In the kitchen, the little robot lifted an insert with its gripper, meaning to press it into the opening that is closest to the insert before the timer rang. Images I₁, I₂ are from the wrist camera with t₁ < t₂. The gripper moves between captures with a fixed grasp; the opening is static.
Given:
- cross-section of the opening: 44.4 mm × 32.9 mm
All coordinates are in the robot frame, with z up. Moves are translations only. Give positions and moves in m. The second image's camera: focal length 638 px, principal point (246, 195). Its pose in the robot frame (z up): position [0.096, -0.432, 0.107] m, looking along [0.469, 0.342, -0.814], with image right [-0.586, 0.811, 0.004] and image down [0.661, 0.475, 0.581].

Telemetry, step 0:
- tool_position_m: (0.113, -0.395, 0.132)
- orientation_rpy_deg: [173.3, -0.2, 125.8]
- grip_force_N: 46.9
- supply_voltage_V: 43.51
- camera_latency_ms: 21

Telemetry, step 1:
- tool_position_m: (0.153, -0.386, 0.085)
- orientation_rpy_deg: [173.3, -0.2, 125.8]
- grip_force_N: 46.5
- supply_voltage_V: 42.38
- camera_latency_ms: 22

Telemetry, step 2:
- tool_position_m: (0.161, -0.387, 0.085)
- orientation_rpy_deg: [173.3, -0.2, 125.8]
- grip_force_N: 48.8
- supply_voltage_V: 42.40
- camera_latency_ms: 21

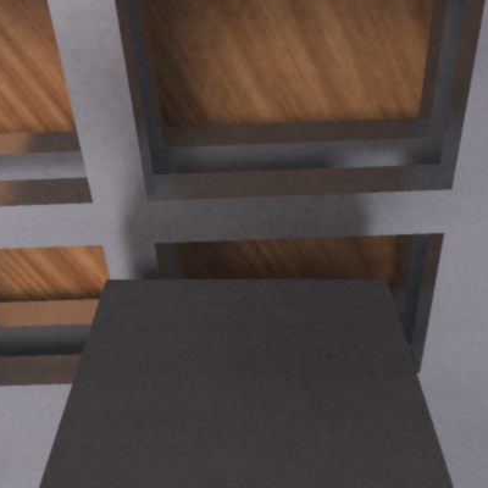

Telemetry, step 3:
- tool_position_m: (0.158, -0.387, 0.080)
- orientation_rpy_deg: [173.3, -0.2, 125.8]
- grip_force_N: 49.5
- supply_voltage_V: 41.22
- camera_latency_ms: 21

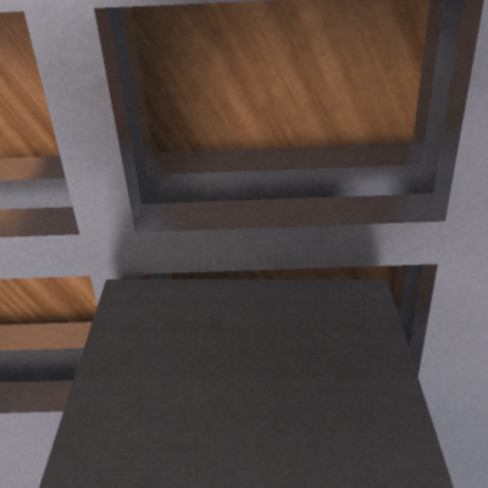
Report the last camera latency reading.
21 ms
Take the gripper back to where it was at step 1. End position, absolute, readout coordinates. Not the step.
(0.153, -0.386, 0.085)
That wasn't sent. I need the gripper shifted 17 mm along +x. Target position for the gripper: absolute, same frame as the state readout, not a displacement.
(0.175, -0.387, 0.080)
